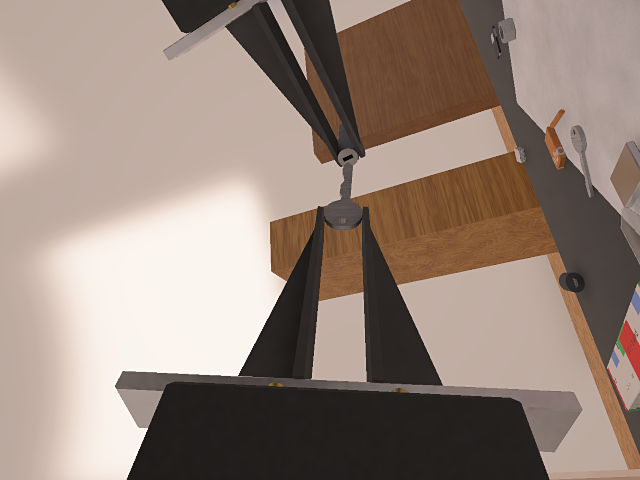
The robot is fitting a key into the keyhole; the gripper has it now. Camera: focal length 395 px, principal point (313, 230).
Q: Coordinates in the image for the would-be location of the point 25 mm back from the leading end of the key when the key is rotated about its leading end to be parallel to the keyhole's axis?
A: (347, 185)
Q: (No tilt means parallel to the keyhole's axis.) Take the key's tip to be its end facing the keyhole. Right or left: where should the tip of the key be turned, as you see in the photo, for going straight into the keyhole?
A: left
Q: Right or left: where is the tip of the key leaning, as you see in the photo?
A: right
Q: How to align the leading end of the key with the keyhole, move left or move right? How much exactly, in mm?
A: 0.0 mm
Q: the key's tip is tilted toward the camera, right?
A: yes
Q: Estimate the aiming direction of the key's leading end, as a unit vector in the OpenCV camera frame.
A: [0.12, -0.71, 0.69]
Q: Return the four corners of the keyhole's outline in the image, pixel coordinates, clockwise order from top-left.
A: (342, 158), (352, 153), (353, 157), (344, 161)
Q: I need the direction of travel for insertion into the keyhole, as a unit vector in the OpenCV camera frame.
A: [0.08, -0.59, 0.81]
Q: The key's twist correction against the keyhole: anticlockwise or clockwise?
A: The twist correction is anticlockwise.
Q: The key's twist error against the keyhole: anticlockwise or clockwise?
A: The twist error is clockwise.
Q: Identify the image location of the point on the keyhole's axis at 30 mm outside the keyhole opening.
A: (347, 182)
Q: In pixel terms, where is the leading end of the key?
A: (347, 164)
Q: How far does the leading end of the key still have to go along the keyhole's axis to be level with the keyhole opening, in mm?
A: 8.4 mm
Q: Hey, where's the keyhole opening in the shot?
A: (347, 157)
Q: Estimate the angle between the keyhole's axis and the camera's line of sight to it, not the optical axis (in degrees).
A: 25
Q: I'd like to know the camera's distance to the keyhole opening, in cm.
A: 24.3 cm
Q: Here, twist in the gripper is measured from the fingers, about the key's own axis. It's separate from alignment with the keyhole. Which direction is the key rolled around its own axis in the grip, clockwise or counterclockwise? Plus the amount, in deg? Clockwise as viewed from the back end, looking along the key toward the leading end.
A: 0°
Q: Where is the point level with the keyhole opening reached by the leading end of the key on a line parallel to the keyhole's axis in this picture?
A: (348, 157)
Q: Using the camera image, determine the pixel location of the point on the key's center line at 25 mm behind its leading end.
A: (345, 191)
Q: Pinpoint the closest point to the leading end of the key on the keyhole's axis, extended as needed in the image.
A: (347, 164)
